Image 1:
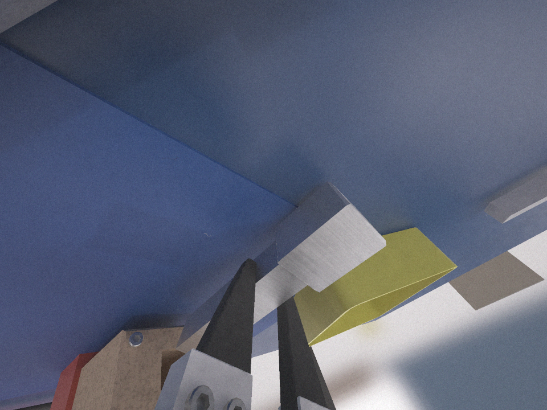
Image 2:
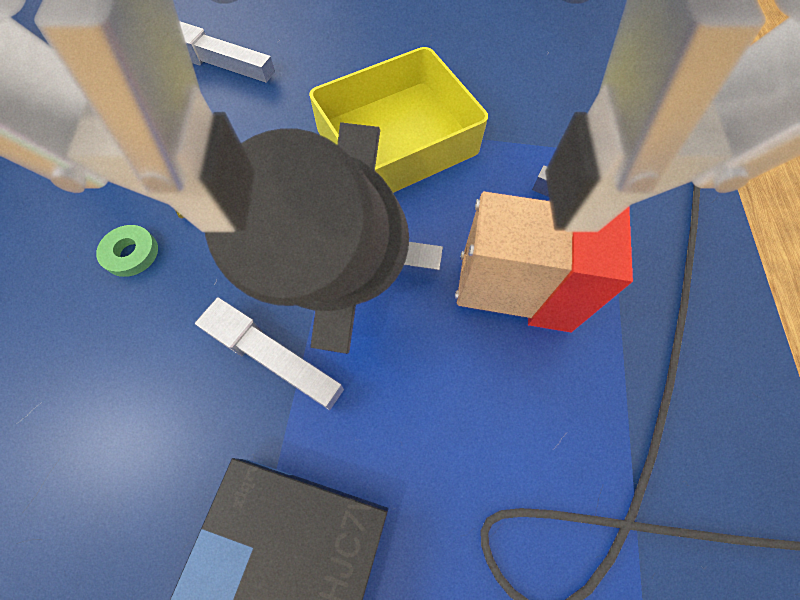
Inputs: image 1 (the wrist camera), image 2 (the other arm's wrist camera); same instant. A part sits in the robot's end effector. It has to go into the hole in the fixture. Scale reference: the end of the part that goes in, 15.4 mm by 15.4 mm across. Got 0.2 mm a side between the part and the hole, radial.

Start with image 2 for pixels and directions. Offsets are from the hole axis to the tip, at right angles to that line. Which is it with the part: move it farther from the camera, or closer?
Move it closer to the camera, 6.1 mm.

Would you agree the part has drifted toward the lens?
No

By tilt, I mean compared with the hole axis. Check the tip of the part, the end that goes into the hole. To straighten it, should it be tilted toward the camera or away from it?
Away from it

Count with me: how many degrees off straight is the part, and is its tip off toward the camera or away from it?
2 degrees, toward the camera.

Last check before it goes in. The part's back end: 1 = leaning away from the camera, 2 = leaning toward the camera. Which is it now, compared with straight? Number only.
1

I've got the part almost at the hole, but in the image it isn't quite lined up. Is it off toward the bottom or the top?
bottom

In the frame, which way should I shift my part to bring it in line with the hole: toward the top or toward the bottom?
top

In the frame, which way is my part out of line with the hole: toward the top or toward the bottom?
bottom
